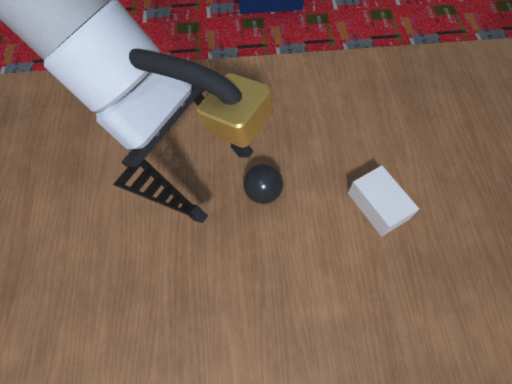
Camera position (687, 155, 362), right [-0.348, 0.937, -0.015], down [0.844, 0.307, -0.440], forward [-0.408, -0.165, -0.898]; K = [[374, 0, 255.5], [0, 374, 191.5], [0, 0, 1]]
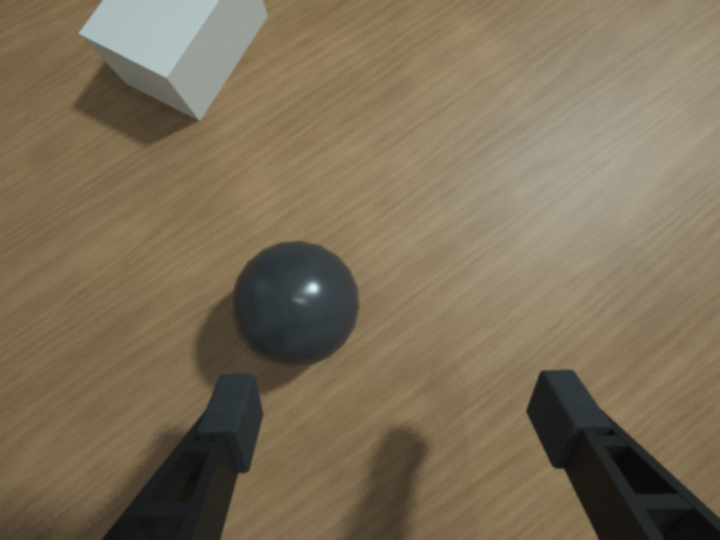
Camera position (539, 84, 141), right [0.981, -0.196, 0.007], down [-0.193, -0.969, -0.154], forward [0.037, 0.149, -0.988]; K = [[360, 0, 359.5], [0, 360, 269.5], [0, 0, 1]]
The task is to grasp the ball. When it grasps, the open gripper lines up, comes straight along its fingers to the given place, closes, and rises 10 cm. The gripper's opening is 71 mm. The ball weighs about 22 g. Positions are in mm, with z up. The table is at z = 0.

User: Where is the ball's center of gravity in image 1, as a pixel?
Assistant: (263, 183)
